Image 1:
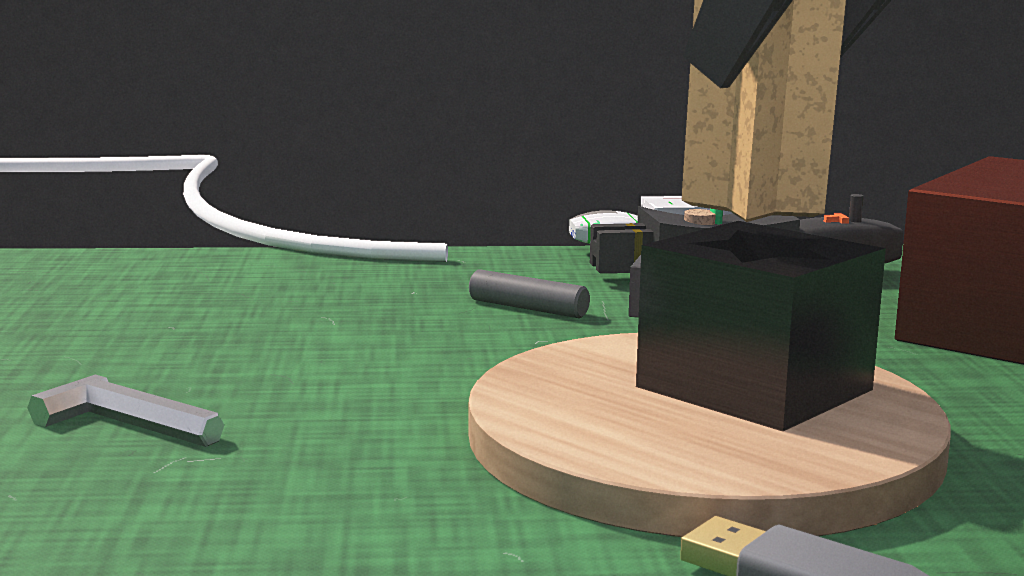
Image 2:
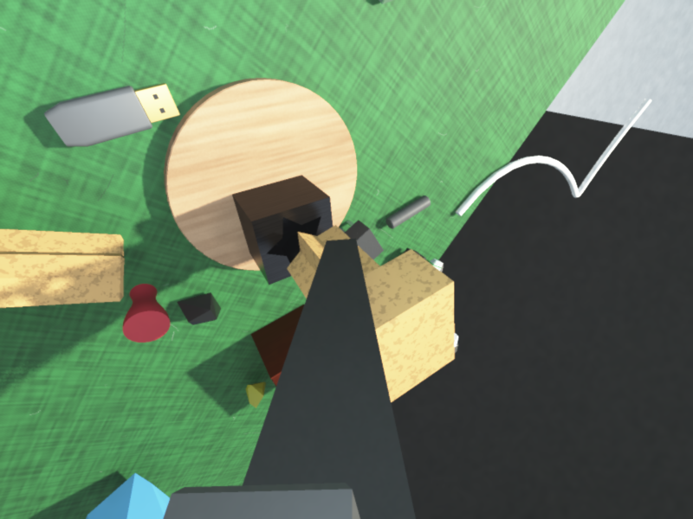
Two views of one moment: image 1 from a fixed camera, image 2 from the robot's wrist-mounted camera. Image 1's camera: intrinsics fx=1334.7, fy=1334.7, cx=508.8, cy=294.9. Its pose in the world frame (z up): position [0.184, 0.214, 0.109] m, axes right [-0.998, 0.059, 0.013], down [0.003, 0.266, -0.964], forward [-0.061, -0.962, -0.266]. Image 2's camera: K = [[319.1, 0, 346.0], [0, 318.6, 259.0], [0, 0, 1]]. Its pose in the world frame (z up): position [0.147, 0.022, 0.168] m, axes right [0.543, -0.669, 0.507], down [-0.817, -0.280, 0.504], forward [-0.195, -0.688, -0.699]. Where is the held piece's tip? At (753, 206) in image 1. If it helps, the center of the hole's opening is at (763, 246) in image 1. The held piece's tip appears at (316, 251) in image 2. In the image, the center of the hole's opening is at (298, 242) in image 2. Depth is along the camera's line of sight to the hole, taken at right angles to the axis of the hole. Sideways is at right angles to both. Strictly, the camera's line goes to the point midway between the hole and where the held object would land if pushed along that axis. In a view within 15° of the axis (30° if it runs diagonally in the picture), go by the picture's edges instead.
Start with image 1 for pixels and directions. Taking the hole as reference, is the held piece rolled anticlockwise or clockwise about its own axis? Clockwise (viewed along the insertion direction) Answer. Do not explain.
anticlockwise

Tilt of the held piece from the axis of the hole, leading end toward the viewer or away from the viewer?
away

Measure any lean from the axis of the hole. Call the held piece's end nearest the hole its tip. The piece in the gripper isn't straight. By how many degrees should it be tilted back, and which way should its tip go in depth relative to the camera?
3°, tip toward the camera

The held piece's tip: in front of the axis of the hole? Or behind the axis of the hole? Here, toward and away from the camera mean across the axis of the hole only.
behind

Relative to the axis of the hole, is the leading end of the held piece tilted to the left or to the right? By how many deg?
left, 1 degree

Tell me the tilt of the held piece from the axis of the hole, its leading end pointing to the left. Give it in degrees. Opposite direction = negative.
1
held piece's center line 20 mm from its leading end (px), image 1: (761, 118)
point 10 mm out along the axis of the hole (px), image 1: (766, 202)
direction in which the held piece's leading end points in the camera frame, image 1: [-0.02, 0.95, 0.31]
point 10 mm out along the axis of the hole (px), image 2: (307, 251)
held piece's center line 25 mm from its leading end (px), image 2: (339, 278)
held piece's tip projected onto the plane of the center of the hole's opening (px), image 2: (309, 244)
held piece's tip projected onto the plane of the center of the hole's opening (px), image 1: (751, 240)
